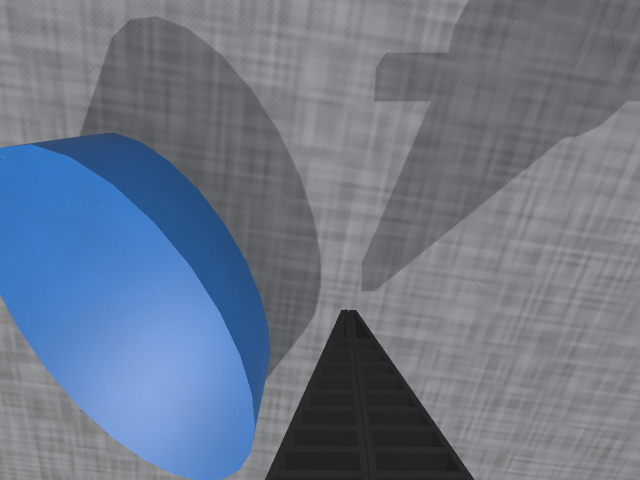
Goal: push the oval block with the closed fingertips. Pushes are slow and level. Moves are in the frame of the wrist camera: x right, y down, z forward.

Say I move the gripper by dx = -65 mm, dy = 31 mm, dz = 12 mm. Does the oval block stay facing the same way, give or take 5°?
No

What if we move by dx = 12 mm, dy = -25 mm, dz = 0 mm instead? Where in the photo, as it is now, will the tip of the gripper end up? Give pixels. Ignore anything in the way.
(379, 262)

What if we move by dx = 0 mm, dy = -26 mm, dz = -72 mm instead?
(375, 275)
